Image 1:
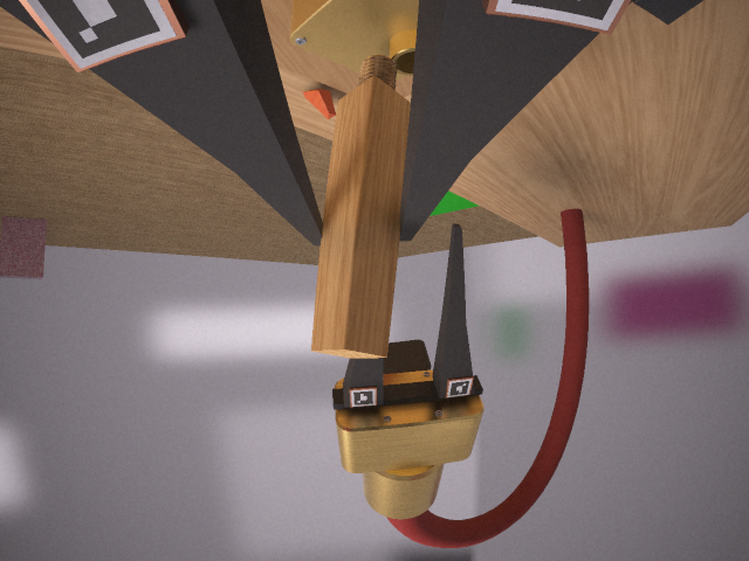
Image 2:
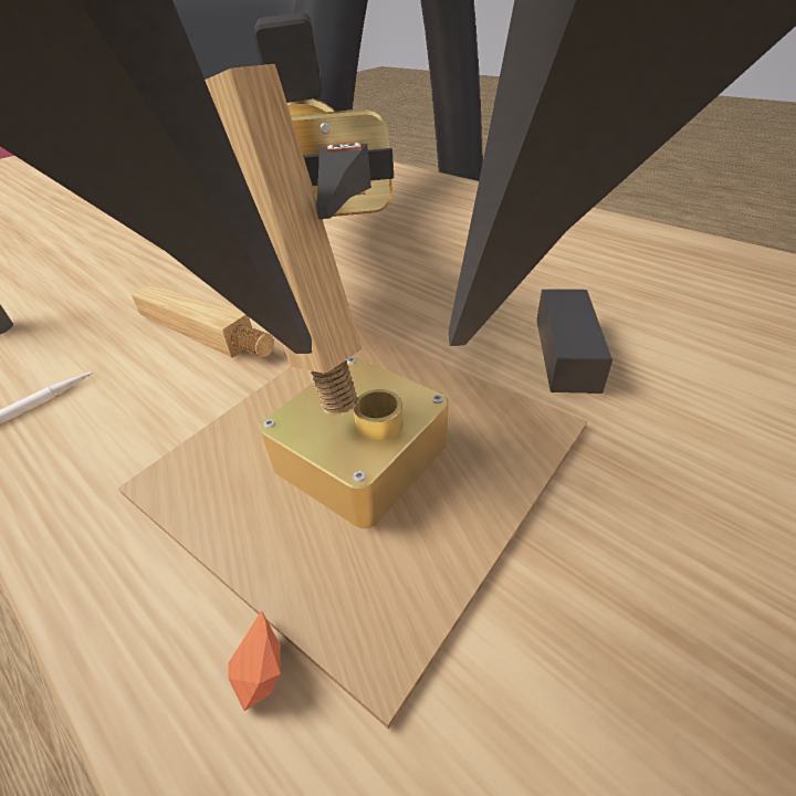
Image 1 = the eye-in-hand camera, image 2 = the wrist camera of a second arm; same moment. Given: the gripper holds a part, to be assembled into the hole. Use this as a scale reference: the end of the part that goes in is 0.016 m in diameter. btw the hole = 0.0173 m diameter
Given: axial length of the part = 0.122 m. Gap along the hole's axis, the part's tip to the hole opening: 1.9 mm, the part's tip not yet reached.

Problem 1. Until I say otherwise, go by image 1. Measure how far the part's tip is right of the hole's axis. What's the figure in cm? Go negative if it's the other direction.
-1.56

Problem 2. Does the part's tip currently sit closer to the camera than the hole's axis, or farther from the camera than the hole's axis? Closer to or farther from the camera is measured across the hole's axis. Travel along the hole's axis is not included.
closer

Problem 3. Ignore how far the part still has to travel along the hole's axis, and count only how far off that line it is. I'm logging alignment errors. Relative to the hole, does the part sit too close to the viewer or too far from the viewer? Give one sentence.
It sits too close to the viewer.

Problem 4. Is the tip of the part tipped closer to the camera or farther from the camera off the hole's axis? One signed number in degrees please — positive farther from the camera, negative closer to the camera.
14

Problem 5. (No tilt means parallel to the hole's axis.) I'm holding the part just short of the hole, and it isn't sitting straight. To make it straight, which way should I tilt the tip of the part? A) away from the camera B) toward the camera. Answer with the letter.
B

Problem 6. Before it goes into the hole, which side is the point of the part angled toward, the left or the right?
It's angled toward the right.

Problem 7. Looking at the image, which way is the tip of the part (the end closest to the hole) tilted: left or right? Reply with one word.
right
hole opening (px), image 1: [414, 62]
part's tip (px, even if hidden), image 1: [379, 66]
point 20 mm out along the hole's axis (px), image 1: [418, 99]
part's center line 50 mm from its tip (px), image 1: [369, 154]
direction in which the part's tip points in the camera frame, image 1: [0.08, -0.95, 0.30]
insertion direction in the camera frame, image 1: [-0.05, -1.00, 0.08]
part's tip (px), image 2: [341, 405]
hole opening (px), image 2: [377, 404]
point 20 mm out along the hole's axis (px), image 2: [373, 368]
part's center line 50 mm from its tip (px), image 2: [306, 294]
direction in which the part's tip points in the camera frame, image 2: [0.20, 0.85, 0.48]
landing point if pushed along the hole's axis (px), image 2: [341, 409]
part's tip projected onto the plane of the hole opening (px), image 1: [379, 63]

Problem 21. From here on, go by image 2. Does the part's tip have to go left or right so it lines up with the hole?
right

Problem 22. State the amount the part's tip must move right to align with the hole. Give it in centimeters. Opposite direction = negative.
1.57
